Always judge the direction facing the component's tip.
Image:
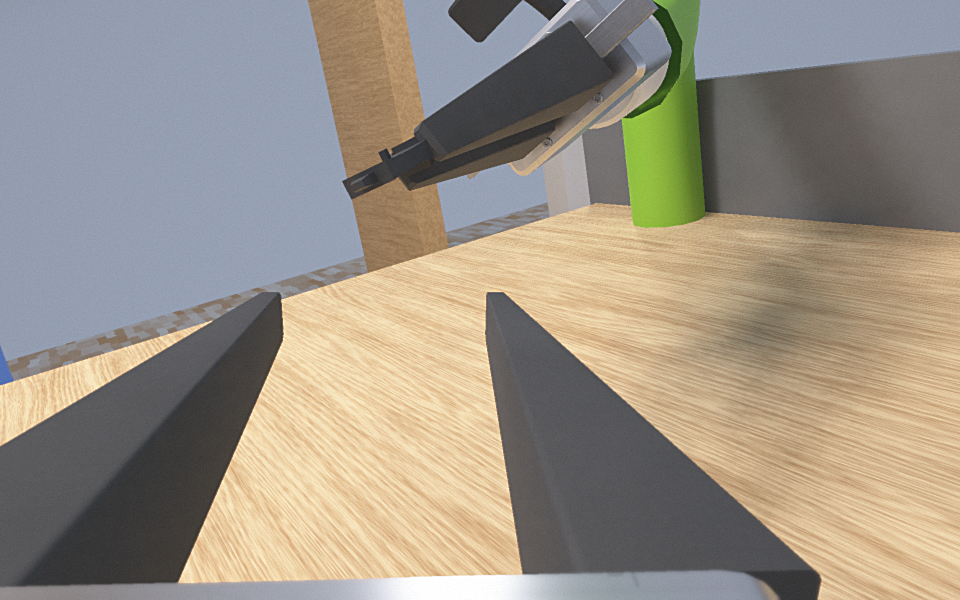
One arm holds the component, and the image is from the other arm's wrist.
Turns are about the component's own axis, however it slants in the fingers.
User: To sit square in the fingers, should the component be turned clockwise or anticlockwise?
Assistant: Anticlockwise
